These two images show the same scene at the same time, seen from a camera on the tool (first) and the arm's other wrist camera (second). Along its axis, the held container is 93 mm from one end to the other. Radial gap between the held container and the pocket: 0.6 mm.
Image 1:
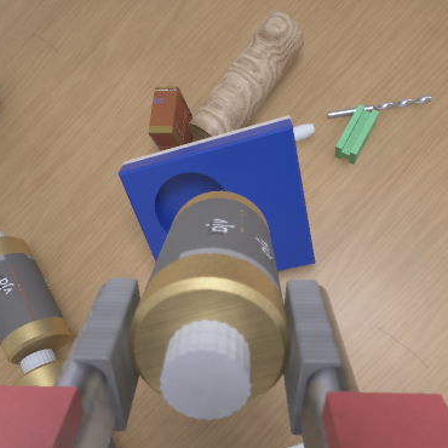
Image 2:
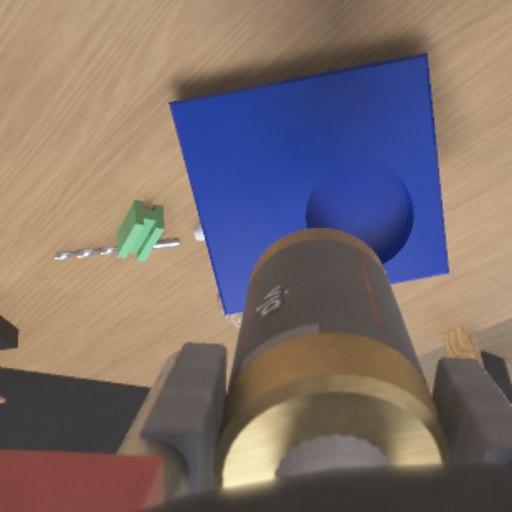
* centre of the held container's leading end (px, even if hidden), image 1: (220, 238)
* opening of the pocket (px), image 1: (192, 209)
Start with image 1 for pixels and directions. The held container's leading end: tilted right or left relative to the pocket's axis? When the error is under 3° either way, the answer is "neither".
neither
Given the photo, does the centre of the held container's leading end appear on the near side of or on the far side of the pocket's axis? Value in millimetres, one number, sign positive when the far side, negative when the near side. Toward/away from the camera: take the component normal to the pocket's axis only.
-16.3
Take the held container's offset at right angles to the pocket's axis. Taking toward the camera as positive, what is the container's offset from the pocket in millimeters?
16.3 mm
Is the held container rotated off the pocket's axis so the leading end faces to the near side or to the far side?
far side
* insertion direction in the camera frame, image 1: [0.03, -0.58, 0.82]
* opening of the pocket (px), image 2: (360, 217)
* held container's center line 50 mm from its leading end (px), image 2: (325, 384)
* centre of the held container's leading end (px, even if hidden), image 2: (318, 293)
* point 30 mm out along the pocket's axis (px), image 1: (187, 233)
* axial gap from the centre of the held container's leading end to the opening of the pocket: 60.7 mm
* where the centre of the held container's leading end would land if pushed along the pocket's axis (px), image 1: (223, 186)
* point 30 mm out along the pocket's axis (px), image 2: (369, 232)
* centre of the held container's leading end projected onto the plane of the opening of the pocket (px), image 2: (313, 247)
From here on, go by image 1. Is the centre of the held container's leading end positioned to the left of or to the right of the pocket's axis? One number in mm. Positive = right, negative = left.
15.4
